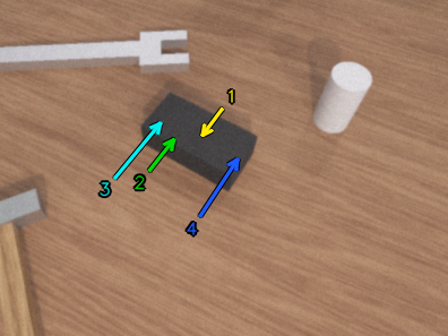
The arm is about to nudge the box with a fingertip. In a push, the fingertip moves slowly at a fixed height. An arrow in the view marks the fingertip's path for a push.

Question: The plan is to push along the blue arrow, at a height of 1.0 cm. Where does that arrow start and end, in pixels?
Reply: From [200, 215] to [237, 159]

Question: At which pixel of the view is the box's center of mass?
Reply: [198, 140]

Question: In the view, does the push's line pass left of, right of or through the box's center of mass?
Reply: Right of it

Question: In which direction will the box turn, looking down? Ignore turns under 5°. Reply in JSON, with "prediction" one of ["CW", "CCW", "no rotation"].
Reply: {"prediction": "CCW"}
